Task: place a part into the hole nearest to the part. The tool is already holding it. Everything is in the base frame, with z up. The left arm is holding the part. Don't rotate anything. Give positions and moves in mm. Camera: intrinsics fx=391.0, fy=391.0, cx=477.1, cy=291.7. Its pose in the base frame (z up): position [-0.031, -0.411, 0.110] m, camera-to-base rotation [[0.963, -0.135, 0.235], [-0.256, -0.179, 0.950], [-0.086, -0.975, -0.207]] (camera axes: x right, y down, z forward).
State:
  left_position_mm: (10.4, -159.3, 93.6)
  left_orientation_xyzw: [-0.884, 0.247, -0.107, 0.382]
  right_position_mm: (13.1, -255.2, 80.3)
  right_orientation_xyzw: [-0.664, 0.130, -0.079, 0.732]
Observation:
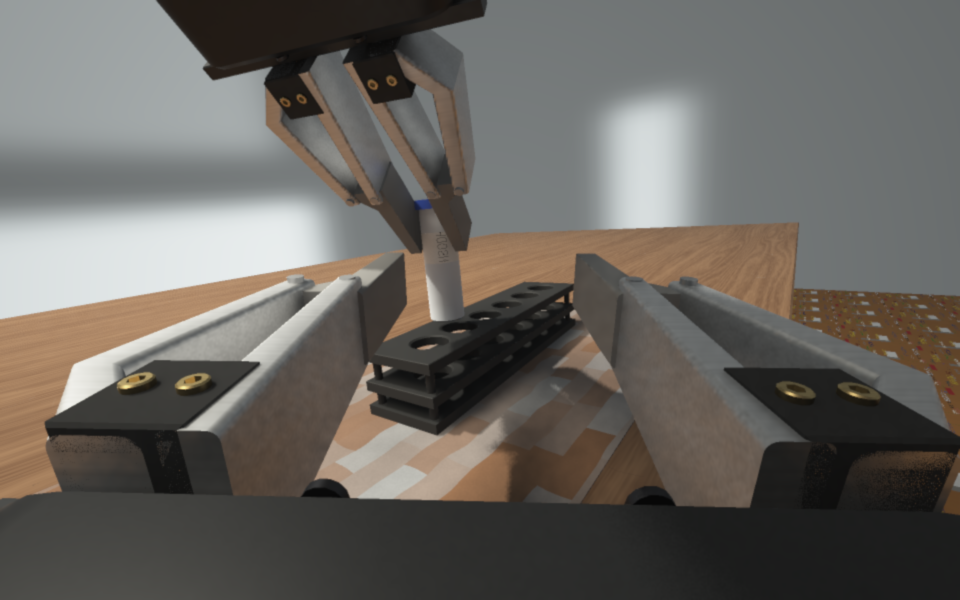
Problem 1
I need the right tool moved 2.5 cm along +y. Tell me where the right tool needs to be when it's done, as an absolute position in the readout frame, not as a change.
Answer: (13.1, -230.2, 80.3)
